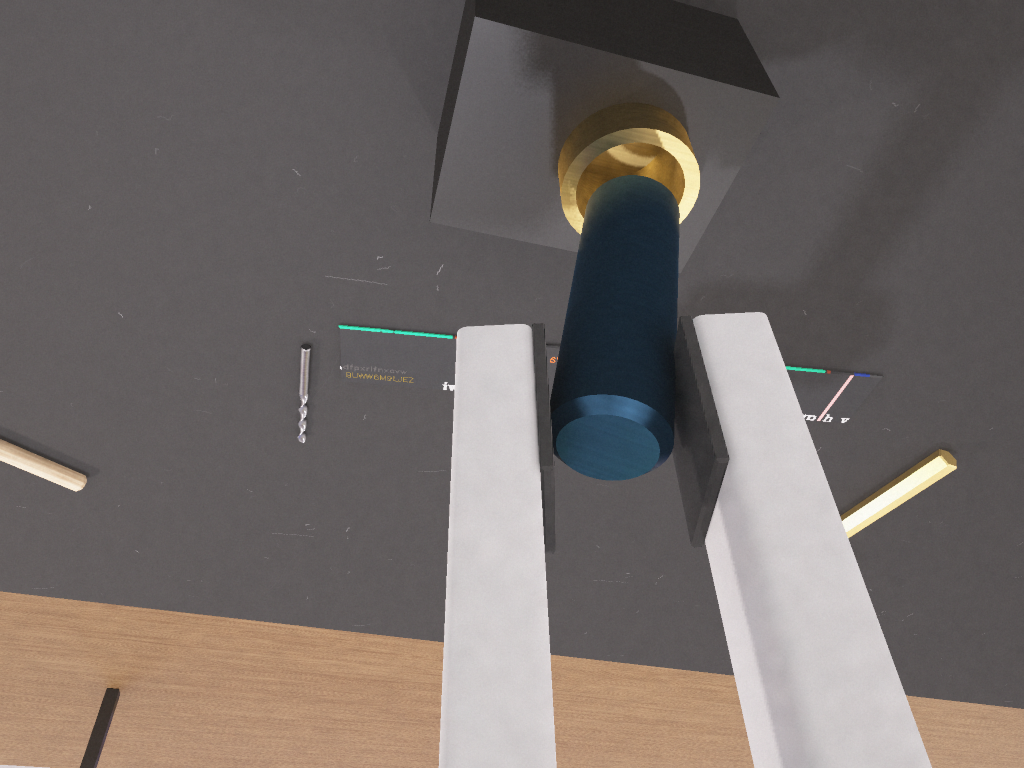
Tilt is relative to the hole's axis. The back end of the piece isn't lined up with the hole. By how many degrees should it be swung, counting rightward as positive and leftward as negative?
+10°
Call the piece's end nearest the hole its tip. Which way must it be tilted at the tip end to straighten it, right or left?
left
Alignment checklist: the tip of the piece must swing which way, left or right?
left
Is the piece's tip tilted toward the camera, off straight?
No.
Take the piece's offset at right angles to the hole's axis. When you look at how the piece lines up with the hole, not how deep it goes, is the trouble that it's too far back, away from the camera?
Yes
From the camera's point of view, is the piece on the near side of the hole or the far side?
The far side.
